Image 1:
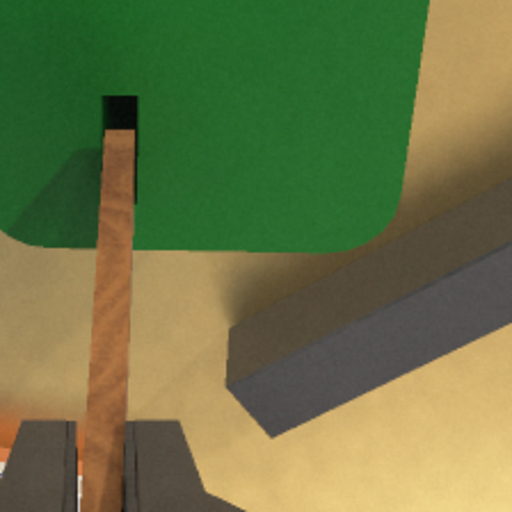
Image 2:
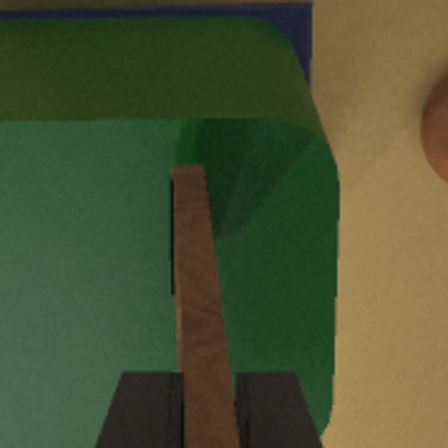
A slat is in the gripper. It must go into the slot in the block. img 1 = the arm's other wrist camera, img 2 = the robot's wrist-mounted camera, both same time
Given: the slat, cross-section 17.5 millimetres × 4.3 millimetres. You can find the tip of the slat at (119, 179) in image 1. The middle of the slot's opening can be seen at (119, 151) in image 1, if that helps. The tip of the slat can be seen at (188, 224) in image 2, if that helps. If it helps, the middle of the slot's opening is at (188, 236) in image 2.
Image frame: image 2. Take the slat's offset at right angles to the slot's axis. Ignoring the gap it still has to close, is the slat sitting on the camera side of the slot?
Yes

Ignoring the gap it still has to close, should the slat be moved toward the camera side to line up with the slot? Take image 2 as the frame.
No

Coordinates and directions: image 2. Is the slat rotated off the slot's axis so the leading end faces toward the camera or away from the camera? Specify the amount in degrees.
4° away

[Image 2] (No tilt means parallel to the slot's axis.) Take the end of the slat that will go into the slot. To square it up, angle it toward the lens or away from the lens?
Toward the lens
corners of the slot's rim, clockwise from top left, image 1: (102, 95), (138, 95), (136, 204), (102, 204)
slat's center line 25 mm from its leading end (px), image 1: (114, 282)
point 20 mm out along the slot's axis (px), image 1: (116, 222)
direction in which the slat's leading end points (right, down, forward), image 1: [0.04, -0.62, 0.78]
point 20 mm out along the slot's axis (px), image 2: (192, 293)
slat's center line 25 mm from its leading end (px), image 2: (193, 285)
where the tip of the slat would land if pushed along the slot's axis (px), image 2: (188, 216)
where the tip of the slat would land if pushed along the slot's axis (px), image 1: (120, 168)
